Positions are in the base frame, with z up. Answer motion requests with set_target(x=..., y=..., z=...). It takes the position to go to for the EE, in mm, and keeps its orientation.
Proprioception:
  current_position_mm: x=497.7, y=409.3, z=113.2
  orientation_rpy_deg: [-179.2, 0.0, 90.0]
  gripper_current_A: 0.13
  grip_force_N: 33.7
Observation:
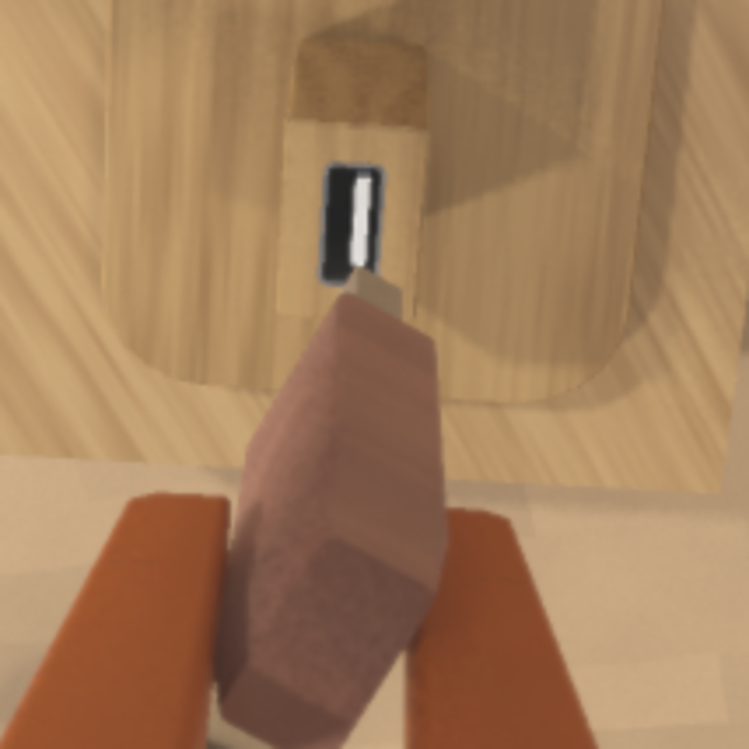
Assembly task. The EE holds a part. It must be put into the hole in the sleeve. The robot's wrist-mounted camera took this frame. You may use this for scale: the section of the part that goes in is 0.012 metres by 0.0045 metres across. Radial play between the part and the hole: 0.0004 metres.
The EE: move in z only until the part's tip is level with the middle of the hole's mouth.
set_target(x=497.7, y=409.3, z=84.5)

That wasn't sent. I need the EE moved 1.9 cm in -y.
set_target(x=497.7, y=390.3, z=113.2)
